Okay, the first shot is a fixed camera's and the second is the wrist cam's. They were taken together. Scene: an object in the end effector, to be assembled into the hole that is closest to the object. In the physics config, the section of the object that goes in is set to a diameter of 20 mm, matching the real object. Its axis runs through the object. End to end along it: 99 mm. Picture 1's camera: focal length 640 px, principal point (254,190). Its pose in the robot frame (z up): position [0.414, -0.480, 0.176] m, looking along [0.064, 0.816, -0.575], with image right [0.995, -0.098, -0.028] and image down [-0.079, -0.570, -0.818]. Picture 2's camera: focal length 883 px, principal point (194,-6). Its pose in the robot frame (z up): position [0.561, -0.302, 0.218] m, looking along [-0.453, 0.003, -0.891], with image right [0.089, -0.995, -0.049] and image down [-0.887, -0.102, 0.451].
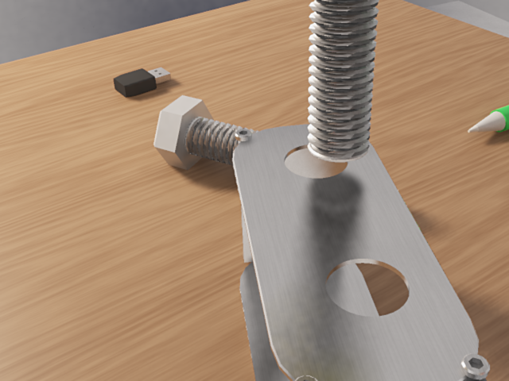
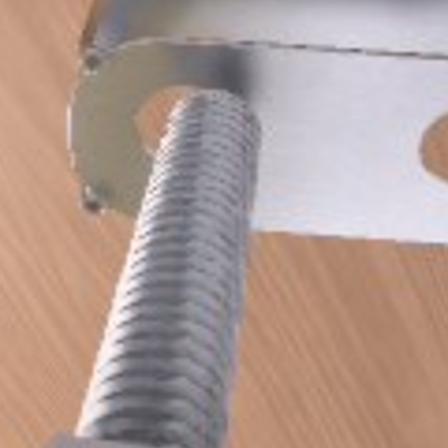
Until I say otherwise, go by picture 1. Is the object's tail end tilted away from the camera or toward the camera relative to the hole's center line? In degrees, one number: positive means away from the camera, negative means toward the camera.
5

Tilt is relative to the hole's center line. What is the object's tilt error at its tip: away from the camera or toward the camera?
The tip is off by 5° toward the camera.
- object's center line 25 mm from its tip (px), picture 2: (198,207)

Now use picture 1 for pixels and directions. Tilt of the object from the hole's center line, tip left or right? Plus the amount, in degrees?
right, 1 deg
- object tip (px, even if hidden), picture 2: (214,128)
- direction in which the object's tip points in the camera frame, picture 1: [0.03, 0.87, 0.50]

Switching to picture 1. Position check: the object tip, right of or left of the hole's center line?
right
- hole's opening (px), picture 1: (316,160)

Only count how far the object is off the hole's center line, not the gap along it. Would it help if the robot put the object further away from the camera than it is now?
Yes

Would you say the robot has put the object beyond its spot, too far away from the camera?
No
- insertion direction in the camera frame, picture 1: [0.03, 0.82, 0.57]
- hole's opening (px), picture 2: (185,127)
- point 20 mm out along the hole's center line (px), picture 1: (317,107)
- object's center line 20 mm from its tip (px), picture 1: (340,90)
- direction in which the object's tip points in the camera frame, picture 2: [0.14, -0.43, 0.89]
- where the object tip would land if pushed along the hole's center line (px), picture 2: (215,107)
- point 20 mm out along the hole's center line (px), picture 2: (179,187)
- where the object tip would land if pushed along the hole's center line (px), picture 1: (337,169)
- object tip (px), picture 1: (338,149)

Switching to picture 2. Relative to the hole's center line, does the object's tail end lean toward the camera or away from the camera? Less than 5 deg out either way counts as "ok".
ok

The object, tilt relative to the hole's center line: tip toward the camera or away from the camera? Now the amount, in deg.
away, 1 deg
